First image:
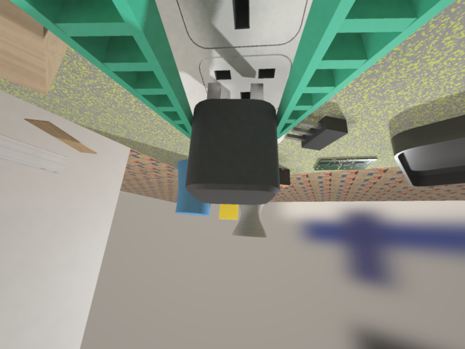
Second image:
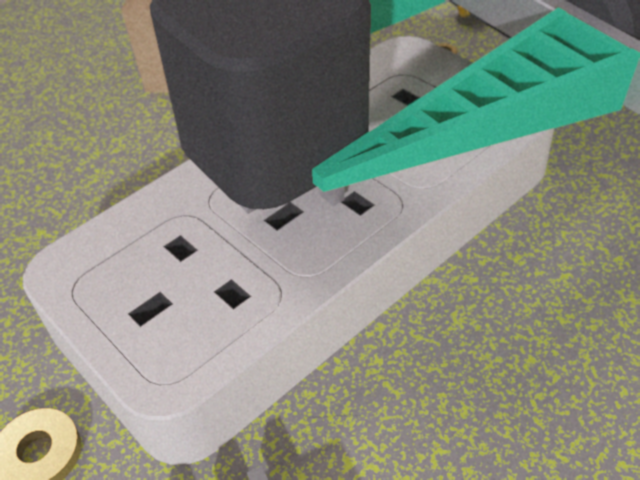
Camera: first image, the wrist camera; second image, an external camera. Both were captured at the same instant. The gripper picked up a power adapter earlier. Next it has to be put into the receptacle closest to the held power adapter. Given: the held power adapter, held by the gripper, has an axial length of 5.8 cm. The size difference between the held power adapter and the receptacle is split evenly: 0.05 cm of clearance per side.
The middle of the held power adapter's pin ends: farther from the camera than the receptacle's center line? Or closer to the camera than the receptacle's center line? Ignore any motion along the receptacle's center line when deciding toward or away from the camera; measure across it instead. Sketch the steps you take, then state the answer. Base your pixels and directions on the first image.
The first image: leading end at (235, 98), receptacle at (245, 88)
The second image: leading end at (279, 191), receptacle at (304, 201)
Let g be the gap along the axis, d the offset away from the first image's camera, and s the offset to the right in the first image
s ≈ -5.0 mm
In the first image it looks 5.2 mm out along the axis: 0.74 g + 0.68 d + 0.02 s = 5.2
In the second image it looks 3.5 mm out along the axis: 0.72 g - 0.36 d - 0.6 s = 3.5
Solving: g = 3.0 mm, d = 4.6 mm
=> Farther

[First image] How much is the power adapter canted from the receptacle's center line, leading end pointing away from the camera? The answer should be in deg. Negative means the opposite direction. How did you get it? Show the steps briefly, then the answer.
If it were straight, the power adapter would be seen about 50° from end-on
It's seen about 49° from end-on
Its back end leans 50 - 49 = 1° closer to the camera, so its leading end points farther from the camera
=> 1

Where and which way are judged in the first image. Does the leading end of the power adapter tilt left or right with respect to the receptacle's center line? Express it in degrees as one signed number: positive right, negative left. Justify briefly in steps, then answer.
Leading end at (235, 98)
50 mm back along its center line: (233, 181)
If it were straight, that would be at (229, 182)
The difference has a component of 3.6 px right
At about 2.03 px/mm, that's 3.6 / 2.03 = 1.8 mm
Its back end leans asin(1.8 / 50) = 2° that way, so its leading end points left
=> -2

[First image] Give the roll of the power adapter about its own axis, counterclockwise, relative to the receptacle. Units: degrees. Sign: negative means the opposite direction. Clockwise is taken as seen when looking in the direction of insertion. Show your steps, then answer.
Across its leading end, its midline runs from (211, 97) to (260, 98)
Matched to the receptacle, that would run from (211, 99) to (260, 97)
So it's rolled about 5° clockwise
=> -5
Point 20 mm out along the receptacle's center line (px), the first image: (243, 119)
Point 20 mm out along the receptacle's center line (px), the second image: (297, 145)
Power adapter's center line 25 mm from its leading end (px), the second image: (271, 119)
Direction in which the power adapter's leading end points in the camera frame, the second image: [0.04, 0.66, 0.75]
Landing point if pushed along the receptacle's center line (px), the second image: (280, 199)
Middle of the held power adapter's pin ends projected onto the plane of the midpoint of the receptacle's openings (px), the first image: (235, 93)

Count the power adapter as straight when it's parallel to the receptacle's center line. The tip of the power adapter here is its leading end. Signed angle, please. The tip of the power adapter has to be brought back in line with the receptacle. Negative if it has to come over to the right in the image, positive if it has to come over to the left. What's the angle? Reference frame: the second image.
-2°

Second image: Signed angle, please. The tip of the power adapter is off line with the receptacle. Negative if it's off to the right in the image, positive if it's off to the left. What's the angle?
2°
